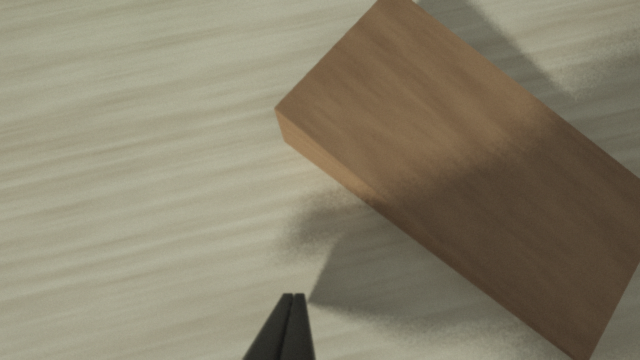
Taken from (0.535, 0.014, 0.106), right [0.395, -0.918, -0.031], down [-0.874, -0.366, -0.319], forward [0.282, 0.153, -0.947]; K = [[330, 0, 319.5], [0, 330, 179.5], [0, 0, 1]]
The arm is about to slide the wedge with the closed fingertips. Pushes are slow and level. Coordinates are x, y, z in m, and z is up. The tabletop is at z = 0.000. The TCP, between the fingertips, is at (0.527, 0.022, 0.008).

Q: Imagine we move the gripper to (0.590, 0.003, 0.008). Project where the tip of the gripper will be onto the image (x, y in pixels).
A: (429, 140)

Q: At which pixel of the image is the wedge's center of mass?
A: (434, 138)

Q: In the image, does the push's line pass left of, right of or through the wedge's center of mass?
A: Through it

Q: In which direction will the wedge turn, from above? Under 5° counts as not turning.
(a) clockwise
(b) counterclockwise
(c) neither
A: c
